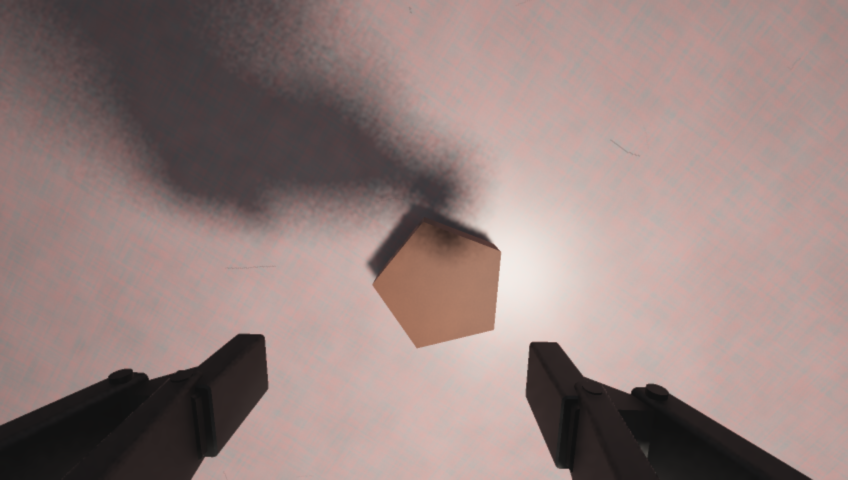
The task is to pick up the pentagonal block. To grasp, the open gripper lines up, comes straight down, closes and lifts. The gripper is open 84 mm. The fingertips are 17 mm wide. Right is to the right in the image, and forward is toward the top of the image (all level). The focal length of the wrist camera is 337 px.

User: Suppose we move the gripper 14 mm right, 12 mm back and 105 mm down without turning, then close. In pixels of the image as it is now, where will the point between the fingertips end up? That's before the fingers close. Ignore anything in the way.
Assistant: [435, 292]

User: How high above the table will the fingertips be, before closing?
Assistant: 8 mm

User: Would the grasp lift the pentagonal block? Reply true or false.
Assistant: true

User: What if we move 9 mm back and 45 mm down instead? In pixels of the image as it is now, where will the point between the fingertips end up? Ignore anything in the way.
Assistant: [406, 329]

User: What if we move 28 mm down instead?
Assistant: [403, 328]

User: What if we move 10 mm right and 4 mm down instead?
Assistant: [426, 359]
